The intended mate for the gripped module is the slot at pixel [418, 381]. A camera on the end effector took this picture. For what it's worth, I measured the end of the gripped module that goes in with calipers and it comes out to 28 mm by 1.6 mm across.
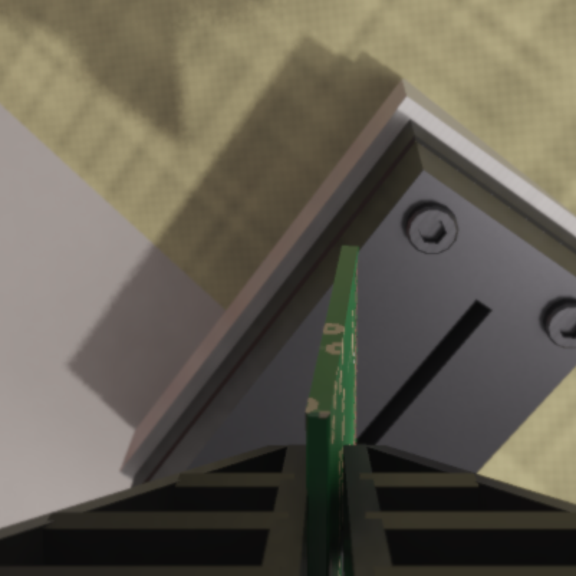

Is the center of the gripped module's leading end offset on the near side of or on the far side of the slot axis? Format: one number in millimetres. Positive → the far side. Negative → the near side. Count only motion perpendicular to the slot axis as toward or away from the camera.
-18.9

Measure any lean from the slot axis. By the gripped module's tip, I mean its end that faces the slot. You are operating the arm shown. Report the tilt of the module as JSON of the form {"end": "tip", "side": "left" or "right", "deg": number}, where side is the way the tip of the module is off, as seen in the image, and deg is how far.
{"end": "tip", "side": "right", "deg": 4}

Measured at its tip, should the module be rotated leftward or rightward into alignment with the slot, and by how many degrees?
Leftward, 4°

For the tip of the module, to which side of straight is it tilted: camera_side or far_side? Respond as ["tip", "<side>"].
["tip", "far_side"]

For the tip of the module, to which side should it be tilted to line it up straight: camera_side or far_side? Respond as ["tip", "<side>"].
["tip", "camera_side"]

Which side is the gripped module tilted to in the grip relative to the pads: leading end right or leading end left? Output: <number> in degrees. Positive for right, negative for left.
5

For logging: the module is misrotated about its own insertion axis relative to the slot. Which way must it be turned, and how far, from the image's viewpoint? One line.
clockwise 36 degrees

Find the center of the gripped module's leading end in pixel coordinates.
[348, 373]

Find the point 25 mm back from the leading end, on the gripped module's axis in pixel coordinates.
[327, 527]

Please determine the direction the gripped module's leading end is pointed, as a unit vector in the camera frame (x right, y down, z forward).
[0.09, -0.26, 0.96]

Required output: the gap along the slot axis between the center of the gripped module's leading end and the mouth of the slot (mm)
28.2 mm

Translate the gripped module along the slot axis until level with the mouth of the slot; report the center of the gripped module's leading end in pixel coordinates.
[347, 261]

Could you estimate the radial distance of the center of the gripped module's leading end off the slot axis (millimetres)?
20.6 mm
